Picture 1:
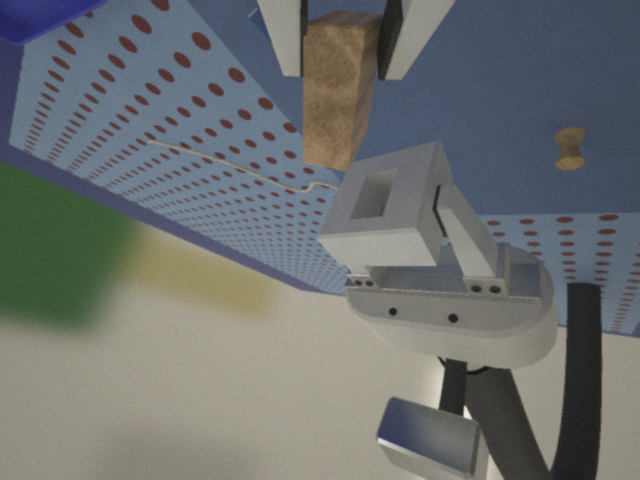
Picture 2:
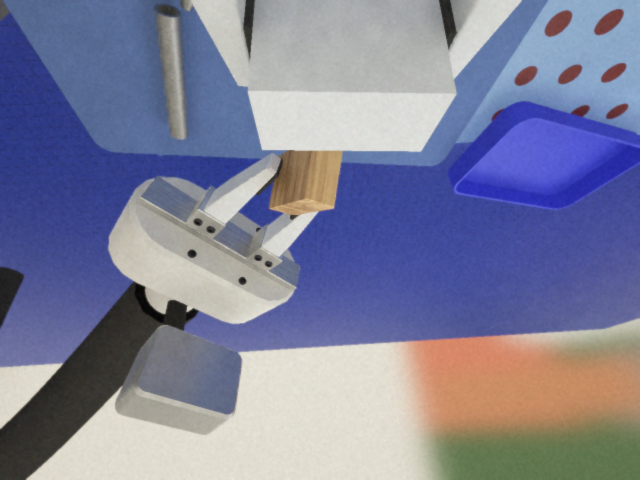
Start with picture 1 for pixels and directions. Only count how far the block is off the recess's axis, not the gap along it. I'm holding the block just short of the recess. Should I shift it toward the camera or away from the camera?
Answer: I should shift it away from the camera.

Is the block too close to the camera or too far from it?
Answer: Too close

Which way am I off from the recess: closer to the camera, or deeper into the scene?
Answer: Closer to the camera.

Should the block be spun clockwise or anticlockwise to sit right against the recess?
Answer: clockwise

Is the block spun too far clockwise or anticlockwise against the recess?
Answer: anticlockwise

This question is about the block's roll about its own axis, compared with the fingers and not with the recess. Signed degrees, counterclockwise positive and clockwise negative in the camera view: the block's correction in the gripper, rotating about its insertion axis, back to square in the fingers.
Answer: 20°

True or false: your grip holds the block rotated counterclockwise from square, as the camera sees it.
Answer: False

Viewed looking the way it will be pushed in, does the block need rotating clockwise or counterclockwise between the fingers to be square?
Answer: counterclockwise

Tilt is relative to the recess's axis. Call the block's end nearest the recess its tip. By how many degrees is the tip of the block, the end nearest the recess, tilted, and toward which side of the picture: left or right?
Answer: 34° to the left
